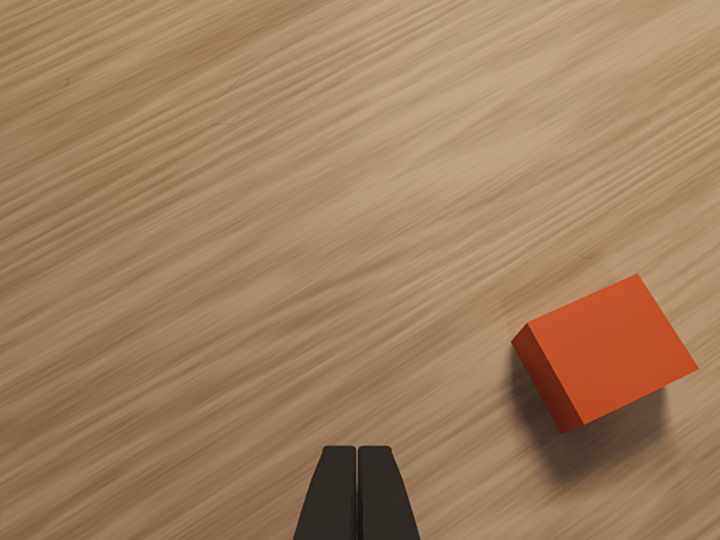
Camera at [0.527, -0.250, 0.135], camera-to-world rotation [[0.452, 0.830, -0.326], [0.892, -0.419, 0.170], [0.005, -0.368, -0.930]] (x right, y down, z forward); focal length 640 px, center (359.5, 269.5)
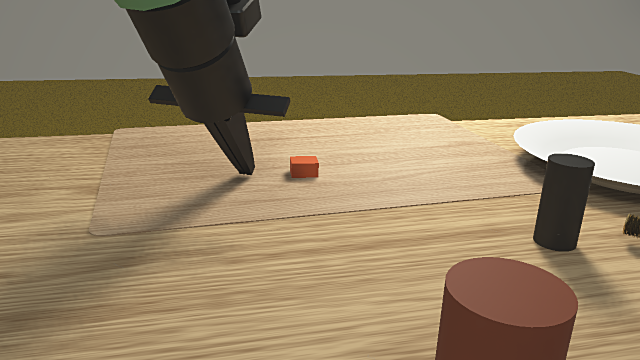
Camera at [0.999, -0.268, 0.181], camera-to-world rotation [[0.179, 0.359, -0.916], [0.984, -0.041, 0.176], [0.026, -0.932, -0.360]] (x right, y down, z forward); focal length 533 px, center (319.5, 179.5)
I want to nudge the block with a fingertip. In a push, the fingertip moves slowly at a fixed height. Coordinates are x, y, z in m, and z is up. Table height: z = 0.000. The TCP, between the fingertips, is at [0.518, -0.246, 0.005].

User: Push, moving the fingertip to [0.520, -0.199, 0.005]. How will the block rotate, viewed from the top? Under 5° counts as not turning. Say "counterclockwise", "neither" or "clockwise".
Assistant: neither

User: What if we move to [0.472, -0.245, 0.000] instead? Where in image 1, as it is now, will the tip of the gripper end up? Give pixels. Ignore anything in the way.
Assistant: [265, 277]
